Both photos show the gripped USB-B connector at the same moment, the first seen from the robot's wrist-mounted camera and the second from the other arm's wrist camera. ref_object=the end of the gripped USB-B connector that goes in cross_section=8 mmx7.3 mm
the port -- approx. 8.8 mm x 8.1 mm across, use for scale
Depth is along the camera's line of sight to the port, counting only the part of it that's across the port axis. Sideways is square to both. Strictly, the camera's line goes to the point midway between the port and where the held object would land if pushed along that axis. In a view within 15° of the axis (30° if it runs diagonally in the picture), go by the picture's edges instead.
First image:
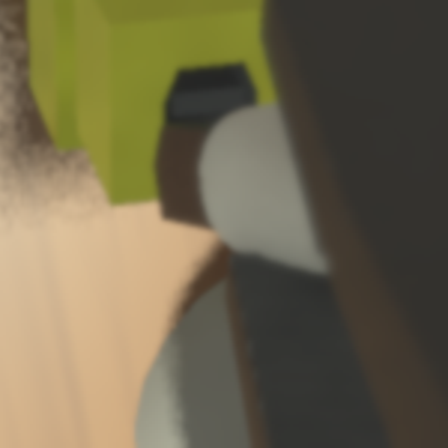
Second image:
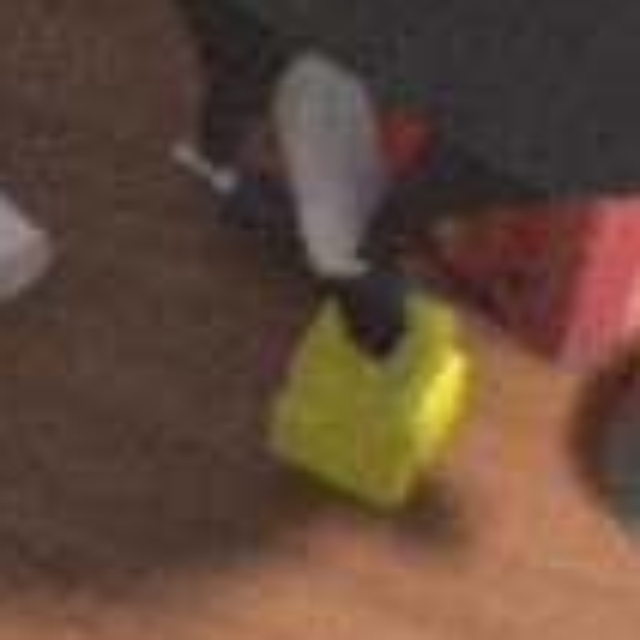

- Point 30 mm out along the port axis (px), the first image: [344, 323]
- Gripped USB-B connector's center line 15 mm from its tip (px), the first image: [293, 180]
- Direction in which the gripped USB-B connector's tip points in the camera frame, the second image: [0.23, 0.80, 0.55]
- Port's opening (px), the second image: [375, 332]
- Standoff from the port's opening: 6.9 mm
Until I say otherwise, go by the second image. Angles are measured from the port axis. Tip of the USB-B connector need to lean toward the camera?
No
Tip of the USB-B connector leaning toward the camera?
Yes
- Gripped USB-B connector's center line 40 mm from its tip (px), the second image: [313, 74]
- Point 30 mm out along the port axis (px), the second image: [389, 204]
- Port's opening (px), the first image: [210, 106]
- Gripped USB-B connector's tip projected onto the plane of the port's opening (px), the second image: [371, 353]
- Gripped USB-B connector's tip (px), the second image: [374, 325]
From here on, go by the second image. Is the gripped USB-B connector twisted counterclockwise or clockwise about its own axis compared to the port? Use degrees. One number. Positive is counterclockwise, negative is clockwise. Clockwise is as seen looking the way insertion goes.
-1
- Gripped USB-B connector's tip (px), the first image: [194, 165]
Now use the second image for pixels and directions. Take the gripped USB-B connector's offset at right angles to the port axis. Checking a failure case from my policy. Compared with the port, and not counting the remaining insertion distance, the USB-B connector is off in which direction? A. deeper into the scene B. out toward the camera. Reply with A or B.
B
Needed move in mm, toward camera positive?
-3.8 mm
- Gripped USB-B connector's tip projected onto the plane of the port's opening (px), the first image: [171, 123]
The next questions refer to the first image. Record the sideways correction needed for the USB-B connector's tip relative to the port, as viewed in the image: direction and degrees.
Right, 24°
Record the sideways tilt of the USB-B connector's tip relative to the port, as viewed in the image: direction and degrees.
Left, 24°
